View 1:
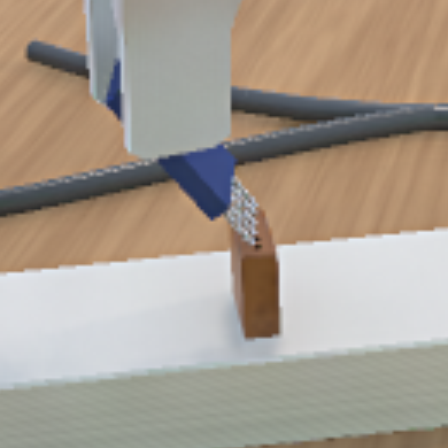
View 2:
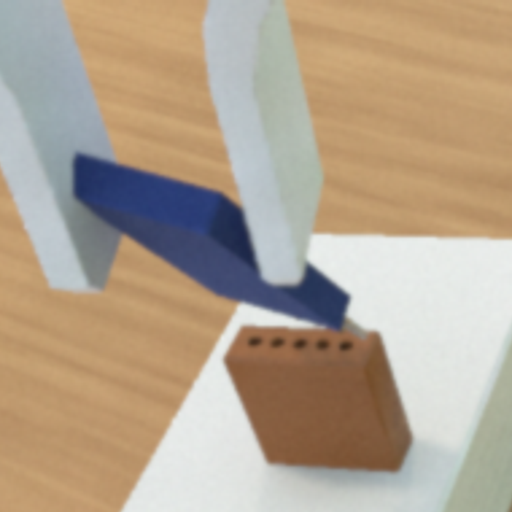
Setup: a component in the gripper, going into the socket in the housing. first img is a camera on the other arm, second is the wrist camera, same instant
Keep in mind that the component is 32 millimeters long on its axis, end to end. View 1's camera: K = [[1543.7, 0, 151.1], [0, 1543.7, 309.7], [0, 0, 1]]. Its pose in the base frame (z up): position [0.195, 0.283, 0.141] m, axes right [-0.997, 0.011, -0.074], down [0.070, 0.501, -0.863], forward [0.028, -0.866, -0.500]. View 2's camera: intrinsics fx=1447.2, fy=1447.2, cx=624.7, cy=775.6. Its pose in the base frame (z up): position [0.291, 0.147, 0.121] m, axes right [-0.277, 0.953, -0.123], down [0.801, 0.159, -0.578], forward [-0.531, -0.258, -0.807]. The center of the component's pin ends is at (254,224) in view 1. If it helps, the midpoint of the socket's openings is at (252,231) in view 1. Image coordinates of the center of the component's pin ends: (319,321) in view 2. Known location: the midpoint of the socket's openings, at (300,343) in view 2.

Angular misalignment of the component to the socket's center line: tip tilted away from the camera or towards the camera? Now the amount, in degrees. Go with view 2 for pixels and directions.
away, 30 degrees
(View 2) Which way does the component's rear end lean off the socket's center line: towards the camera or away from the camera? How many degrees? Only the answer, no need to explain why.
towards, 30 degrees
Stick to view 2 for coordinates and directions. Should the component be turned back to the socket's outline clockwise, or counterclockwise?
counterclockwise
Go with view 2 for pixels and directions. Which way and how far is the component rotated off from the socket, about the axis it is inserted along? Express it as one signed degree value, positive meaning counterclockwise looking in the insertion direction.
-13°
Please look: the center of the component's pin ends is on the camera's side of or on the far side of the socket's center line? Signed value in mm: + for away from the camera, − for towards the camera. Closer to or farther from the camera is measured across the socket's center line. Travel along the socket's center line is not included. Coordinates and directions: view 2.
-2
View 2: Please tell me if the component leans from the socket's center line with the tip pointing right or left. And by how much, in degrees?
right, 18 degrees
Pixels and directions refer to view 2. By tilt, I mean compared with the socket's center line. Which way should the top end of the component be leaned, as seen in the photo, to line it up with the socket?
Right
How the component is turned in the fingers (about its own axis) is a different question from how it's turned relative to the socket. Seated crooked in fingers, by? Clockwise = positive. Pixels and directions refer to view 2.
+21°
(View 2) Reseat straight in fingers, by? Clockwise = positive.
-21°
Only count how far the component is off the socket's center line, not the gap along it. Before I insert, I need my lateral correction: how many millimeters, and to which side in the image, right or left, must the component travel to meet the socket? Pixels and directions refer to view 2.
3 mm, left
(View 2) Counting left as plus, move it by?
3 mm
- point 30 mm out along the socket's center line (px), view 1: (243,48)
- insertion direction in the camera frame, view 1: [0.07, 0.86, 0.50]
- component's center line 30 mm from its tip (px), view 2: (155,203)
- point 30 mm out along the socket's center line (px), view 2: (193,56)
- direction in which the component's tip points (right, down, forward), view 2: [0.24, 0.01, 0.97]
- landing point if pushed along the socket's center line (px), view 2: (327,344)
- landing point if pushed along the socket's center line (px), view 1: (255,240)
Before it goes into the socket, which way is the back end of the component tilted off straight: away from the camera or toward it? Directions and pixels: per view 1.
The back end is tilted 4° toward the camera.
